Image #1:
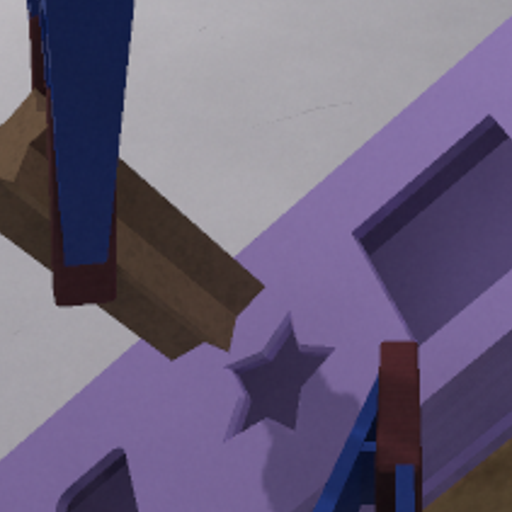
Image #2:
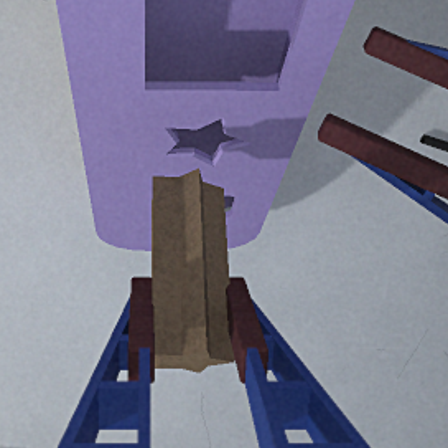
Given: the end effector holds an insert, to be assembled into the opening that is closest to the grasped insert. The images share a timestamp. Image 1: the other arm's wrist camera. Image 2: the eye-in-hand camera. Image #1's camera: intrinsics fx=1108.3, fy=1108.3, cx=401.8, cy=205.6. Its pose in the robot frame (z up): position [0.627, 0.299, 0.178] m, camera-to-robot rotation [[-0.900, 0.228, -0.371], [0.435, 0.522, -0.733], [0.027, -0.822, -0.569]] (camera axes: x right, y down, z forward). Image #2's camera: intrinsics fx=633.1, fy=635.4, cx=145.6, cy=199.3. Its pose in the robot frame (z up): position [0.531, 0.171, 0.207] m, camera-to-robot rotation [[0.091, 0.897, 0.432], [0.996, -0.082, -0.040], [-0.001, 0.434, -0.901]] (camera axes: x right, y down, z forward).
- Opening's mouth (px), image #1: (272, 379)
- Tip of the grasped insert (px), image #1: (214, 312)
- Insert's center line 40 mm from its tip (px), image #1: (16, 149)
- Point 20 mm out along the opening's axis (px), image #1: (183, 317)
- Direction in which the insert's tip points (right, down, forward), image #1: [0.52, 0.57, 0.64]
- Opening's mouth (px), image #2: (203, 143)
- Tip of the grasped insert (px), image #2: (184, 188)
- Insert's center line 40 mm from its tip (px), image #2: (188, 355)
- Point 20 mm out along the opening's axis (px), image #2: (206, 216)
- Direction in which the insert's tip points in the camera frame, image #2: [0.00, -0.87, 0.49]
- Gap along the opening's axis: 13.1 mm
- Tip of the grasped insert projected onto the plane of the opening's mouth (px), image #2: (182, 140)
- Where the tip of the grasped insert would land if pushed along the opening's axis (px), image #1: (270, 351)

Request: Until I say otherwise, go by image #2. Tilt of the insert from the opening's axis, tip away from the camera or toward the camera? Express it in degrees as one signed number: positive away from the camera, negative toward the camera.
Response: 3

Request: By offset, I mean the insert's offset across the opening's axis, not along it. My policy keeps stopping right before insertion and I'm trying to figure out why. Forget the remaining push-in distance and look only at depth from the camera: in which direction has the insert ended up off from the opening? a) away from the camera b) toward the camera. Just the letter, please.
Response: b

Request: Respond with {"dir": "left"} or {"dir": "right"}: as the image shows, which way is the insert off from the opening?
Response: {"dir": "left"}

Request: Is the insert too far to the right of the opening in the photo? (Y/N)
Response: N

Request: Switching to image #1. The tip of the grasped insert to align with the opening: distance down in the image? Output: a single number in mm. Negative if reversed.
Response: 3.2

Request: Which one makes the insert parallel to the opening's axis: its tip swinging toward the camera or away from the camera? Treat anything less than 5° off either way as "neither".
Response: neither
